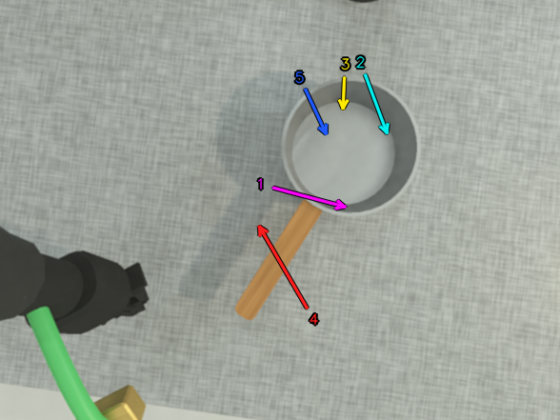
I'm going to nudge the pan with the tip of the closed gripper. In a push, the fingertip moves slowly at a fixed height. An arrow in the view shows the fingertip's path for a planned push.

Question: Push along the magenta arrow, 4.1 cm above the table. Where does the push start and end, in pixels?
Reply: From [273, 187] to [344, 206]

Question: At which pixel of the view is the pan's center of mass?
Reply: [341, 158]

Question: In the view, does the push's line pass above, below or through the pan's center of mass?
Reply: Below it

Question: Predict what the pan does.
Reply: It slides, and turns counterclockwise by about 30° (seen from above).
